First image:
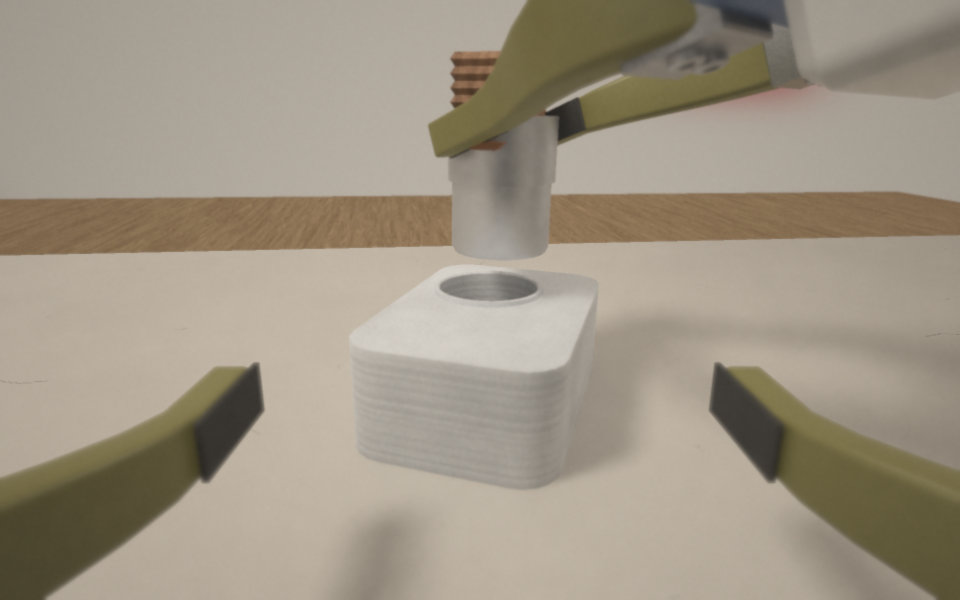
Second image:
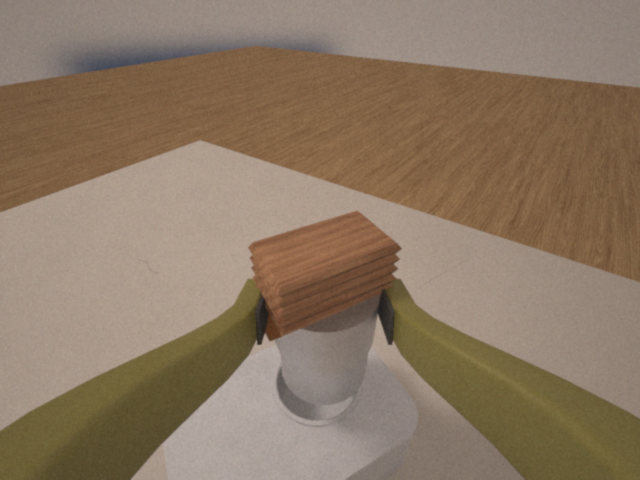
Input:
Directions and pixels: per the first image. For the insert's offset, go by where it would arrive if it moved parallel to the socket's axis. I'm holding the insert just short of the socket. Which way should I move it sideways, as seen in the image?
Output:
Left.
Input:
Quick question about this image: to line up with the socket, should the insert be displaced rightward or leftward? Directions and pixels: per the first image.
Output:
It should be displaced leftward.
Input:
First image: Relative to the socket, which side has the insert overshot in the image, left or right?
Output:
Right
